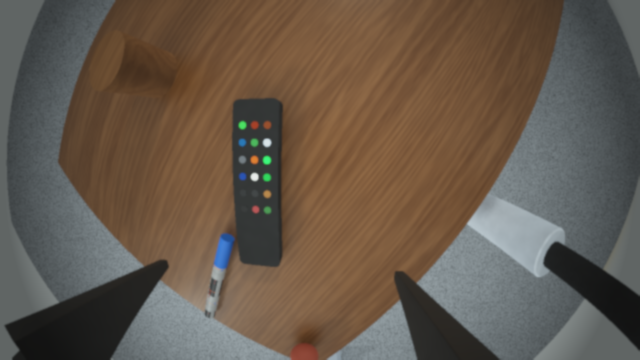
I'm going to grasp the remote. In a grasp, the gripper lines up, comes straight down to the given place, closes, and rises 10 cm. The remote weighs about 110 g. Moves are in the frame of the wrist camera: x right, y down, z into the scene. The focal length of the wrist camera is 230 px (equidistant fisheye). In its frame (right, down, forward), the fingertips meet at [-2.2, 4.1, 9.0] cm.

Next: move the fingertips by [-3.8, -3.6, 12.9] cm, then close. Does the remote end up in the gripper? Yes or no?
Yes

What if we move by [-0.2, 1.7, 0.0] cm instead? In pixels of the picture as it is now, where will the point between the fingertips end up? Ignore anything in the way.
[266, 309]

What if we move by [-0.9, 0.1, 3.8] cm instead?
[268, 251]

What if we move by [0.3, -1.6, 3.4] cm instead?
[286, 226]
